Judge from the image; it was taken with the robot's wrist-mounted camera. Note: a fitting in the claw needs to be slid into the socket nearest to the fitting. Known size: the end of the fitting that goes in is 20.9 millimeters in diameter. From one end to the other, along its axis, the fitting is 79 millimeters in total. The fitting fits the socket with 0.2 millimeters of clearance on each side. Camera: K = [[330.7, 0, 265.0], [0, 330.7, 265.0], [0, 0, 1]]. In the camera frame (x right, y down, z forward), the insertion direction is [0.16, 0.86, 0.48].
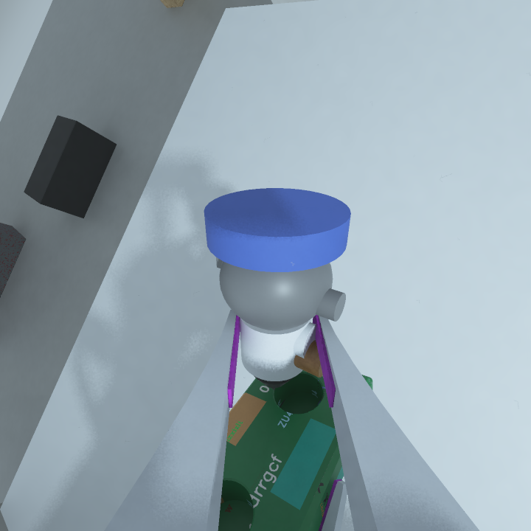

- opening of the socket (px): [298, 391]
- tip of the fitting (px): [273, 378]
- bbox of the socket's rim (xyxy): [274, 372, 322, 413]
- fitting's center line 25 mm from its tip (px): [274, 334]
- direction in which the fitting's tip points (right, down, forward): [0.00, 0.88, 0.48]
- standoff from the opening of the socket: 5 mm
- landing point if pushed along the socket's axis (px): [275, 386]

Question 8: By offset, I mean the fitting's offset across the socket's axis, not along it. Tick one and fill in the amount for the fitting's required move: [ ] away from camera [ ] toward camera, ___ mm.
Toward camera, 5 mm

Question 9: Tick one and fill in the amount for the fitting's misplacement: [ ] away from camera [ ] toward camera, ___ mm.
Away from camera, 5 mm

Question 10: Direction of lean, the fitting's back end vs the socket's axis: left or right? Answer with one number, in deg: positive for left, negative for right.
-9

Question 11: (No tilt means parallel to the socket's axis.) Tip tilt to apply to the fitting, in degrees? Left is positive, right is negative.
-9°
